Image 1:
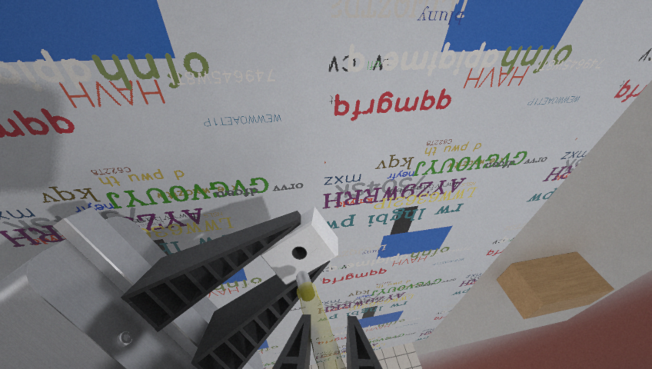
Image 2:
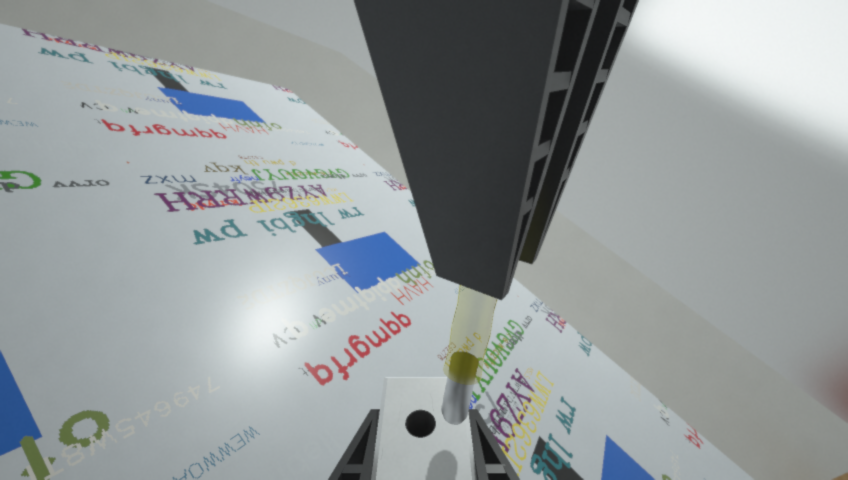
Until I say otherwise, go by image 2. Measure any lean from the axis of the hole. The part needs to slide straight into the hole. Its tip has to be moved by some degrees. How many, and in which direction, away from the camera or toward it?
15 degrees, away from the camera.
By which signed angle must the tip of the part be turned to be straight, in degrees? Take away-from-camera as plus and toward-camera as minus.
+15°
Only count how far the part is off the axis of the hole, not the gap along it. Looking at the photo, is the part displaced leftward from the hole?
No
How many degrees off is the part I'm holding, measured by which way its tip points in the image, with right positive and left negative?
-8°
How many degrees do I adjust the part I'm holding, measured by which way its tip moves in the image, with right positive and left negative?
8°
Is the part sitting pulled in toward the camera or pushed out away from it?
Pulled in toward the camera, 2 mm.
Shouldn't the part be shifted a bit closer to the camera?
No
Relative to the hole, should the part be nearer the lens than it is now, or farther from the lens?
Farther
